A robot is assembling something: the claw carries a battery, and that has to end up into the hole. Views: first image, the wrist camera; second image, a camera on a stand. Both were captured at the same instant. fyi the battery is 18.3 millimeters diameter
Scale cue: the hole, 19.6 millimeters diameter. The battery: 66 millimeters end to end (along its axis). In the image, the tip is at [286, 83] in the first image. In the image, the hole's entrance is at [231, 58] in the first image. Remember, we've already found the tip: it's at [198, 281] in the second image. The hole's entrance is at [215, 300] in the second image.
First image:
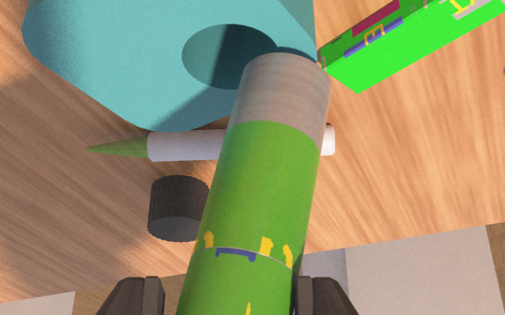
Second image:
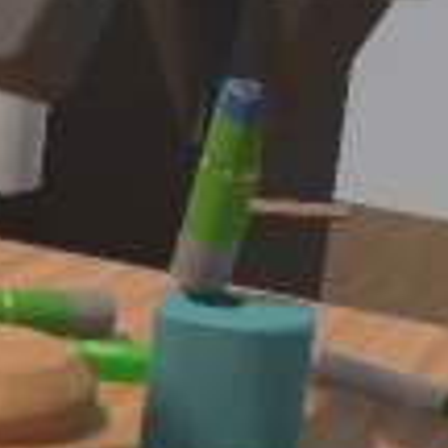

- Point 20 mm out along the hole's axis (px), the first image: [229, 142]
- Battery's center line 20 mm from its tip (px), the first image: [268, 164]
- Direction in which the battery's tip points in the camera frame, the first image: [0.20, -0.82, 0.54]
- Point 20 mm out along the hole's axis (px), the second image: [223, 237]
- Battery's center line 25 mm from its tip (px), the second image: [218, 209]
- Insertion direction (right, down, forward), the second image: [-0.14, 0.96, 0.23]
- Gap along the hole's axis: 3 mm
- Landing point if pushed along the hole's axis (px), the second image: [197, 289]
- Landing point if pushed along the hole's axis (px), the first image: [286, 71]

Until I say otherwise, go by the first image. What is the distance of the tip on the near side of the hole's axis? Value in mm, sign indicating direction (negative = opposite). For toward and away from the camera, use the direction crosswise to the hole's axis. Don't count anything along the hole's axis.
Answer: -4

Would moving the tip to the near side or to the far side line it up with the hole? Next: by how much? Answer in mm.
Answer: 4 mm to the near side

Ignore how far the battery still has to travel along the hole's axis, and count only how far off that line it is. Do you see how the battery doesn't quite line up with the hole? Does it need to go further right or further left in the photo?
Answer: It needs to go further left.

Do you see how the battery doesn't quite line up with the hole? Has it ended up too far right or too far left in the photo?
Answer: It's ended up too far right.

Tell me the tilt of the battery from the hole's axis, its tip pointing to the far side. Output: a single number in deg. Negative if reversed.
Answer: 1.2

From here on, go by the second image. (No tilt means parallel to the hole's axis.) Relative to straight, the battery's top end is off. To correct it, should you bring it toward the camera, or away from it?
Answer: away

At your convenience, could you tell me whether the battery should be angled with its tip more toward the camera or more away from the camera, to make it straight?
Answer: Toward
